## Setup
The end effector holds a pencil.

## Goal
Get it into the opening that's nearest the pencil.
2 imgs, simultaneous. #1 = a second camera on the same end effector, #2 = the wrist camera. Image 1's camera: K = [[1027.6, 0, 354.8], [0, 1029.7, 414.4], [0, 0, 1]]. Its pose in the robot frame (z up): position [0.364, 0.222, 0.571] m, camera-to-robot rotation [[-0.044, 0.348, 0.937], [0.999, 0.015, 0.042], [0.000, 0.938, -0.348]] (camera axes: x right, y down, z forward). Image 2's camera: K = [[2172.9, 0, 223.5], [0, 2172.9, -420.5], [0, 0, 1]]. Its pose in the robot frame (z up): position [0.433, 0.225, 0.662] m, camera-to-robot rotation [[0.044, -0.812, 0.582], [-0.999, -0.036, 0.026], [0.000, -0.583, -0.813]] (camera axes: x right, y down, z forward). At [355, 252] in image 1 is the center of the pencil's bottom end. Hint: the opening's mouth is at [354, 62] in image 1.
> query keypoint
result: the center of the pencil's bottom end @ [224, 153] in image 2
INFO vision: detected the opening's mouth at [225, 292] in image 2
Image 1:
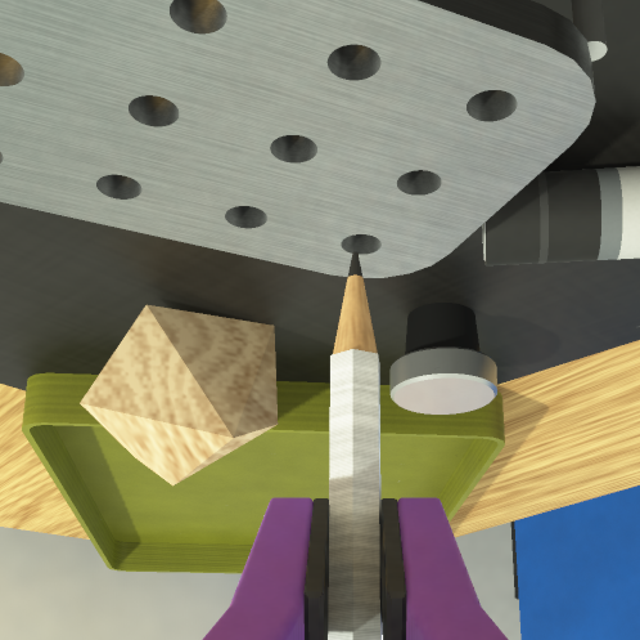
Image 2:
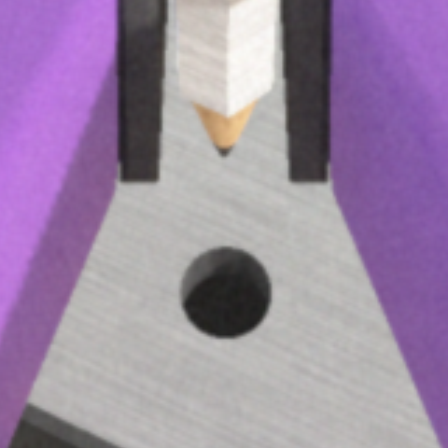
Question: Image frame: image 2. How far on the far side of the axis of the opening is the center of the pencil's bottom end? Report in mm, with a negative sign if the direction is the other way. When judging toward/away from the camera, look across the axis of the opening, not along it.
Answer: 0.4
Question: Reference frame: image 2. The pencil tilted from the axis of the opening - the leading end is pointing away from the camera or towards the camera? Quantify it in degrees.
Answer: 0°
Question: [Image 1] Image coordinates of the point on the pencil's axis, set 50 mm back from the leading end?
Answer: [355, 596]
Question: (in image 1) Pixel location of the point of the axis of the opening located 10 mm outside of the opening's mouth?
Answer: [354, 116]
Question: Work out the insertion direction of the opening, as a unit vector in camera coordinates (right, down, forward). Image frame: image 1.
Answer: [0.00, -0.94, 0.35]
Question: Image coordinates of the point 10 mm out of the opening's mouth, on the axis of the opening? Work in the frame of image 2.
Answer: [226, 256]
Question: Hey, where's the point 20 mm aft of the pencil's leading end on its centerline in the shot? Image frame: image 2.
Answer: [223, 49]
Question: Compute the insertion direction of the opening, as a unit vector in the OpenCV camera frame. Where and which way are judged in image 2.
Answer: [0.00, 0.58, 0.81]
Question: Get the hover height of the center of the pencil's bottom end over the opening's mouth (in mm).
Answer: 33.5 mm
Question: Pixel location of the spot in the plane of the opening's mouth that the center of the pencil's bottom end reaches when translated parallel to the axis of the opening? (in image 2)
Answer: [224, 288]
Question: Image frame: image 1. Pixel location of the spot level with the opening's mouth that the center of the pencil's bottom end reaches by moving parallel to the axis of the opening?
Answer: [355, 64]
